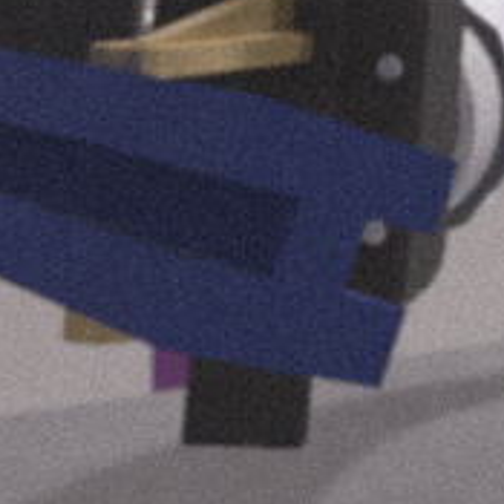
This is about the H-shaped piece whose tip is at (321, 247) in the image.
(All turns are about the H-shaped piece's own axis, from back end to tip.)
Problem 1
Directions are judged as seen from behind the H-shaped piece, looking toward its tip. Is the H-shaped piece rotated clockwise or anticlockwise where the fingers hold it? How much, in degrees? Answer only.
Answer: 17.4 degrees anticlockwise
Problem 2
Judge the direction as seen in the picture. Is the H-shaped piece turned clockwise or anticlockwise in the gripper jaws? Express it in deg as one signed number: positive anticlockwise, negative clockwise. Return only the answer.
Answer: -17.4
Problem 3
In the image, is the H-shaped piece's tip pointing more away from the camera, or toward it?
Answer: Toward
